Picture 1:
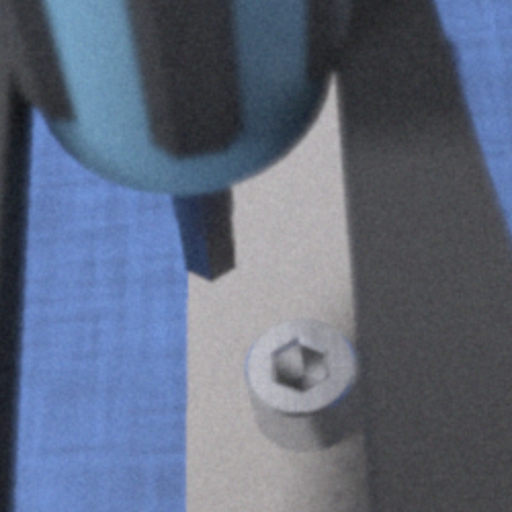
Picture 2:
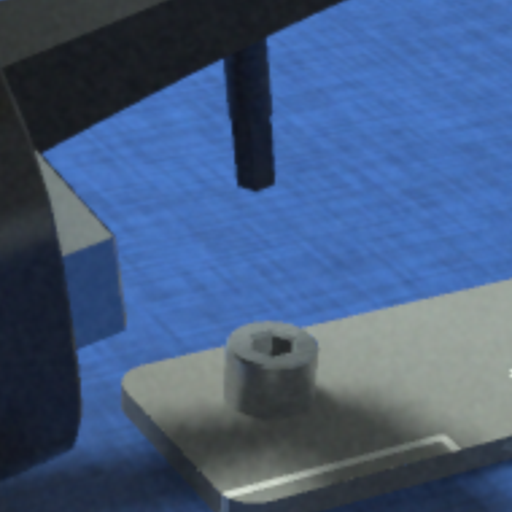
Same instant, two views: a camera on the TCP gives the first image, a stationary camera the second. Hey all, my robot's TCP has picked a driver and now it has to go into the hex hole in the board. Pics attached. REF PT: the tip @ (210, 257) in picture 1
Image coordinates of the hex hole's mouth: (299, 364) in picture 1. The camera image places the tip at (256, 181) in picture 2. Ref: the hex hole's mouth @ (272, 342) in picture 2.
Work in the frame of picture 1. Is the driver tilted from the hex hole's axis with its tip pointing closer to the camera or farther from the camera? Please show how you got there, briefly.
If it were straight, the driver would be seen about 37° from end-on
It's seen about 25° from end-on
Its top leans 37 - 25 = 12° closer to the camera, so its tip points farther from the camera
So: Farther

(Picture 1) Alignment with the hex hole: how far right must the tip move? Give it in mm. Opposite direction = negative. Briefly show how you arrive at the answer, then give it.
Tip at (210, 257), hex hole at (299, 364)
Gap along the axis ≈ 19.1 mm
Pushed straight in, it lands at (236, 368)
Its miss has a component of 62.6 px left
Scale that way ≈ 9.93 px/mm
Offset = 62.6 / 9.93 = 6.3 mm
So: 6.3

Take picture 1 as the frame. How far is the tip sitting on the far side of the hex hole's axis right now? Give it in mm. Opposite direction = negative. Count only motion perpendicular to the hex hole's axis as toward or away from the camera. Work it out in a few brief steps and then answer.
Picture 1: tip at (210, 257), hex hole at (299, 364)
Picture 2: tip at (256, 181), hex hole at (272, 342)
Let g be the gap along the axis, d the offset away from picture 1's camera, and s the offset to the right in picture 1
s ≈ -6.3 mm
In picture 1 it looks 10.8 mm out along the axis: 0.53 g + 0.85 d + 0.03 s = 10.8
In picture 2 it looks 19.3 mm out along the axis: 0.86 g + 0.32 d - 0.39 s = 19.3
Solving: g = 19.2 mm, d = 0.9 mm
So: 0.9

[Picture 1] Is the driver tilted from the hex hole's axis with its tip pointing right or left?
Left
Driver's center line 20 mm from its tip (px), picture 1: (195, 150)
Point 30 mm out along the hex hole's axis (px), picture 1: (266, 177)
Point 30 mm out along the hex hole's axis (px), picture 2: (287, 120)
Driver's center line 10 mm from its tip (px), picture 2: (250, 112)
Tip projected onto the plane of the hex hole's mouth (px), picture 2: (248, 318)

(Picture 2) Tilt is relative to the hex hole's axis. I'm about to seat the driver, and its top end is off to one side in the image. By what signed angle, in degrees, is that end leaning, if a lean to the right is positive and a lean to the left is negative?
-7°
